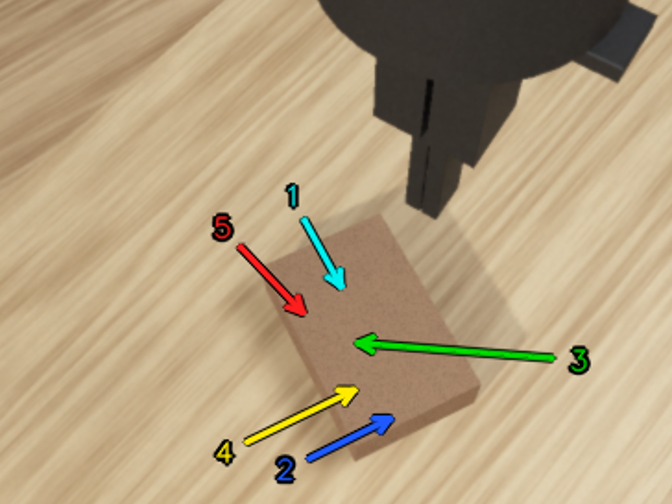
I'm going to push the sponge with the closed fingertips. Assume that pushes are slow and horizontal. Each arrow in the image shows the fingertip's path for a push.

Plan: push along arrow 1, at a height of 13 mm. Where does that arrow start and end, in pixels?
From (304, 219) to (340, 286)

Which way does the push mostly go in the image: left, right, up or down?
down

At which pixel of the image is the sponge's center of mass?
(367, 334)

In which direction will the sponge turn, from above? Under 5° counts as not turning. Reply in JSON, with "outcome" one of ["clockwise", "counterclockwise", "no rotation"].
{"outcome": "no rotation"}
